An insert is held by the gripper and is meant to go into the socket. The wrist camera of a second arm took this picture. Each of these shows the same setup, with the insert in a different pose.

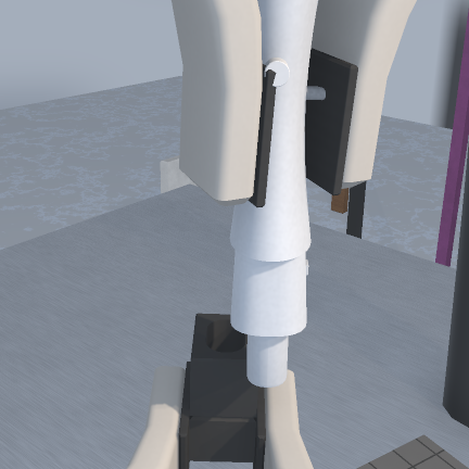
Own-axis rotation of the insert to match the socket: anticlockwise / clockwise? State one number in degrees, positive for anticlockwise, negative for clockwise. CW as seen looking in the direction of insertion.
+2
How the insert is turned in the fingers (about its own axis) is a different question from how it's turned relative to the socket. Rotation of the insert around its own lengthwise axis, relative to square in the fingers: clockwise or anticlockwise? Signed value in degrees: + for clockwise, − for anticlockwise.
+30
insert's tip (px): (266, 370)
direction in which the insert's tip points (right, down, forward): [-0.02, 0.95, 0.31]

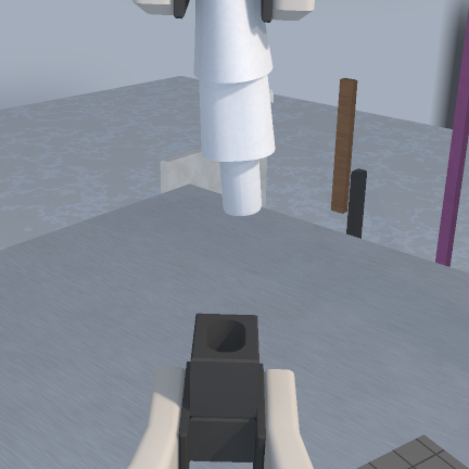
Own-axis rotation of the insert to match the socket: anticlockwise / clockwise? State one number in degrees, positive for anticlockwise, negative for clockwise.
0
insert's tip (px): (242, 204)
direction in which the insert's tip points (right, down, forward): [0.06, 0.91, 0.40]

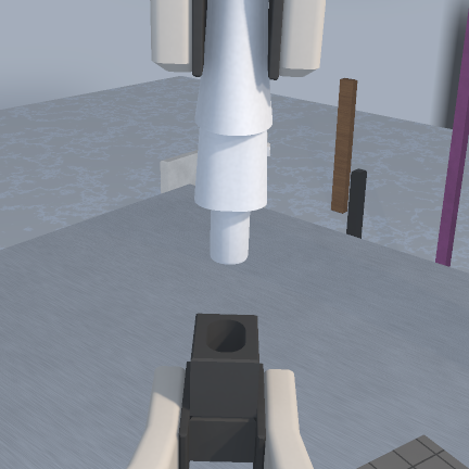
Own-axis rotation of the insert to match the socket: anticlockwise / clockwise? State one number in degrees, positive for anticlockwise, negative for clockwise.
0
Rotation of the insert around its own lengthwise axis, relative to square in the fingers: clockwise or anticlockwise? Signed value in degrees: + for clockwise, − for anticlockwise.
0
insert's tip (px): (229, 251)
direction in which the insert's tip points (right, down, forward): [-0.04, 0.93, 0.37]

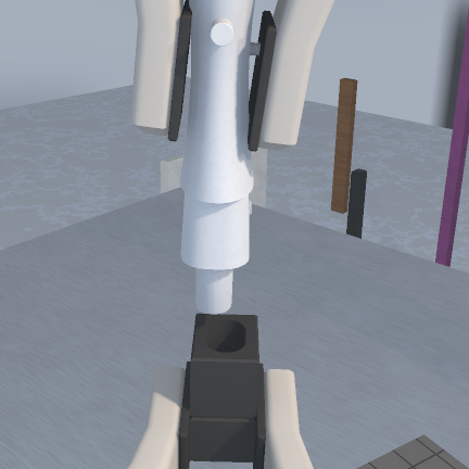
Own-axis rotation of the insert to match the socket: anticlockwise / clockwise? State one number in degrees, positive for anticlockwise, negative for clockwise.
-2
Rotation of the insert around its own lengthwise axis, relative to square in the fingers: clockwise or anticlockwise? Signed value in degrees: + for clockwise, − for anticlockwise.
0
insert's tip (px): (213, 299)
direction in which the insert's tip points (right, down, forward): [-0.05, 0.91, 0.40]

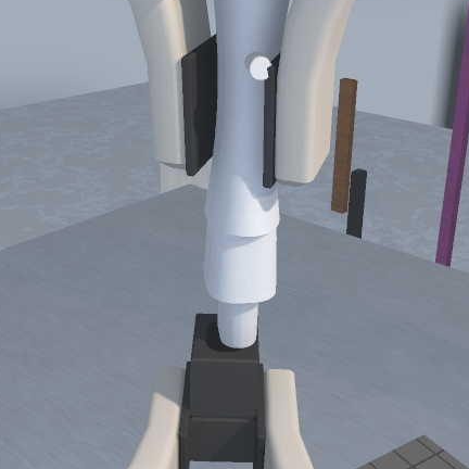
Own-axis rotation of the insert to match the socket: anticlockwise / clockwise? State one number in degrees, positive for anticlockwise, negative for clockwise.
-8
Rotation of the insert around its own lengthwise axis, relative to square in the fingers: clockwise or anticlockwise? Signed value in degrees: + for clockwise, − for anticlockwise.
-27
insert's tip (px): (236, 332)
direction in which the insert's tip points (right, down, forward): [-0.05, 0.93, 0.37]

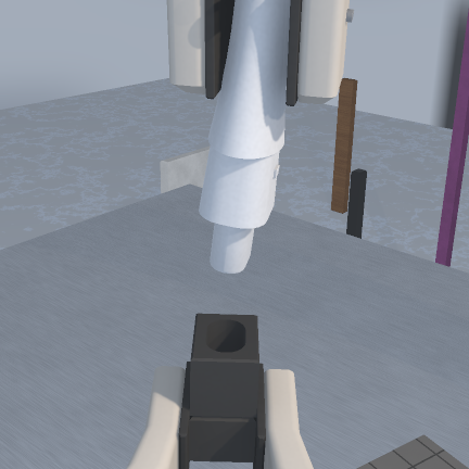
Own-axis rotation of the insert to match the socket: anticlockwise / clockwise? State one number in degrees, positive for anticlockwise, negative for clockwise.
+12
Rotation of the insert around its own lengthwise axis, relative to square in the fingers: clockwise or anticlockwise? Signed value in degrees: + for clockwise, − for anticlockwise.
0
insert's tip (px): (230, 259)
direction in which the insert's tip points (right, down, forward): [-0.13, 0.90, 0.42]
